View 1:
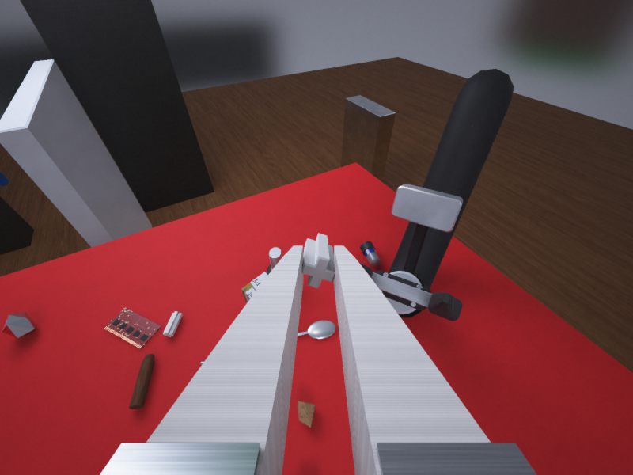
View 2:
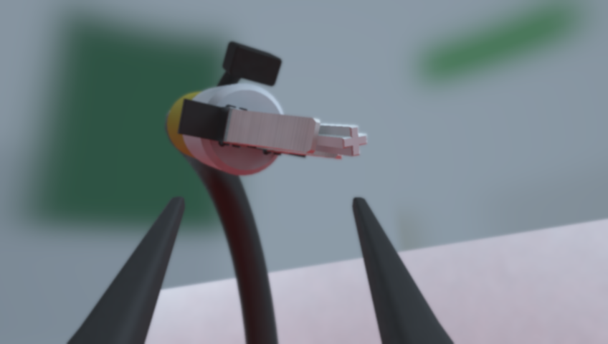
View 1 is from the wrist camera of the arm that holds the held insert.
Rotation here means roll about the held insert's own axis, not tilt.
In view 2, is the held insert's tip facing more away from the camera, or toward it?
toward
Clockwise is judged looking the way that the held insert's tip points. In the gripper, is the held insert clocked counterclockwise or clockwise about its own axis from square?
clockwise
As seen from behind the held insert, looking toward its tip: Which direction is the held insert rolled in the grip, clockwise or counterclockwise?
clockwise
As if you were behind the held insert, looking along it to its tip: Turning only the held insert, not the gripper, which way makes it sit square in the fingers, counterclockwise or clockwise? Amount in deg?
18.7 degrees counterclockwise
